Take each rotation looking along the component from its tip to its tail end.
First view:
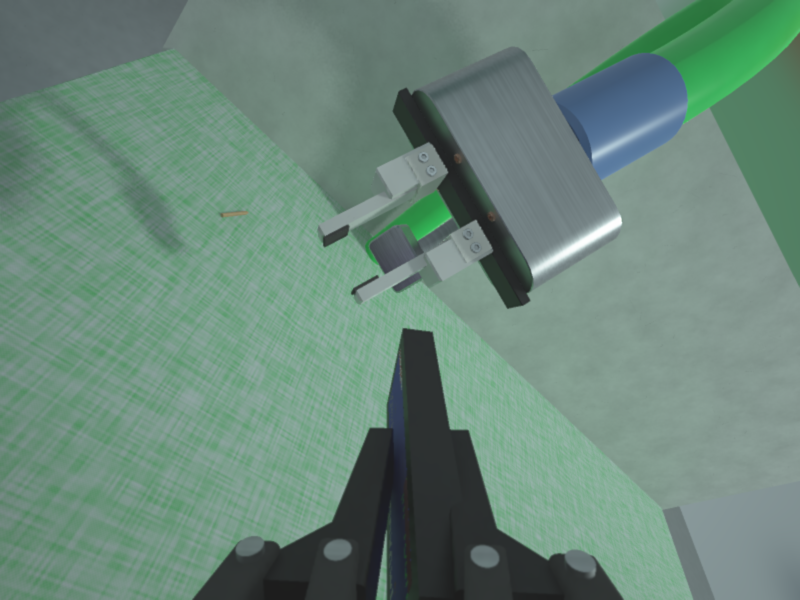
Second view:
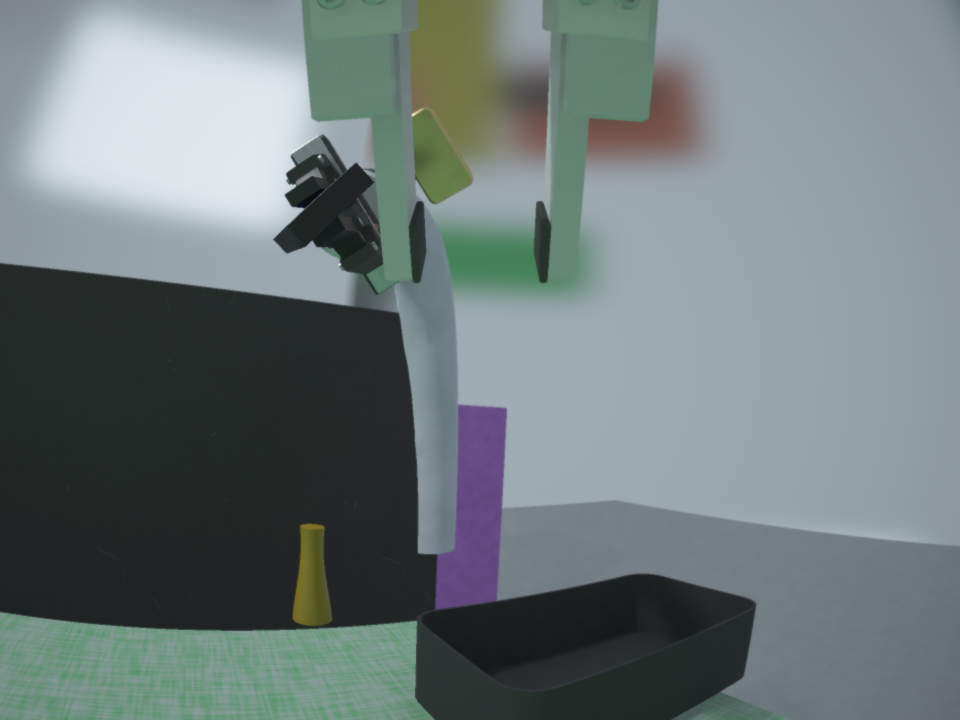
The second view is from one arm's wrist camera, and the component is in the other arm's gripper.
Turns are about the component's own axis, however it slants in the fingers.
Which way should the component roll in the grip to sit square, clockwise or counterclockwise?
Clockwise
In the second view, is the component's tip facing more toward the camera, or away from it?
Toward
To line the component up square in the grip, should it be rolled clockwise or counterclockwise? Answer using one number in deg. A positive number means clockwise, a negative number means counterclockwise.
11.8
